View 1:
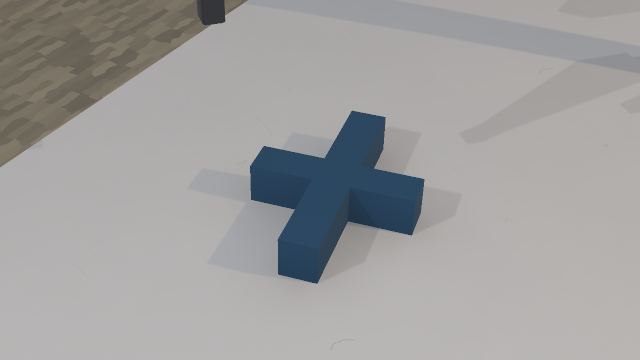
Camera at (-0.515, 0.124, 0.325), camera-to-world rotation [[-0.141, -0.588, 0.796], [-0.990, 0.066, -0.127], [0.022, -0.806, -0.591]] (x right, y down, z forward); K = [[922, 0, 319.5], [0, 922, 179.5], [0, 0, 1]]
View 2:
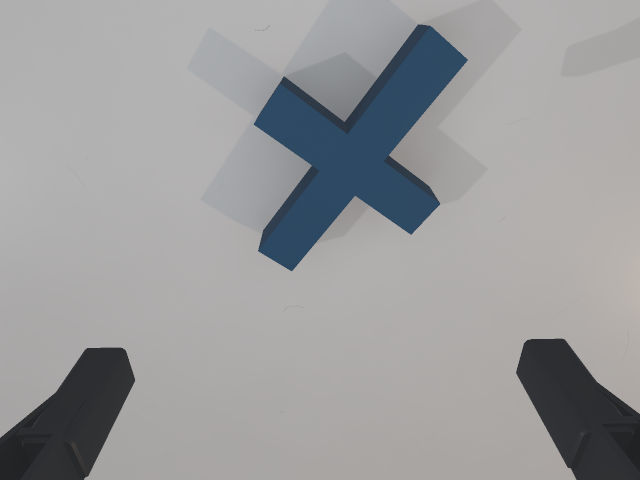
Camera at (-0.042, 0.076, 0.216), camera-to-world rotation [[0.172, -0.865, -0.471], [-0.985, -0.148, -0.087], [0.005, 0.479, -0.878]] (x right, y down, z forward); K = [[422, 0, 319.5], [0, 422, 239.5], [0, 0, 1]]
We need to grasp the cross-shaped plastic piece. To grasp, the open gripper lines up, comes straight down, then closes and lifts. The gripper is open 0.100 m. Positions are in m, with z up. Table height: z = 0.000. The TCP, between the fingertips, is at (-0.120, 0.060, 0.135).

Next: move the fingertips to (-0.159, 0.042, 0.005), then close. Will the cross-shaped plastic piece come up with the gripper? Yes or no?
No
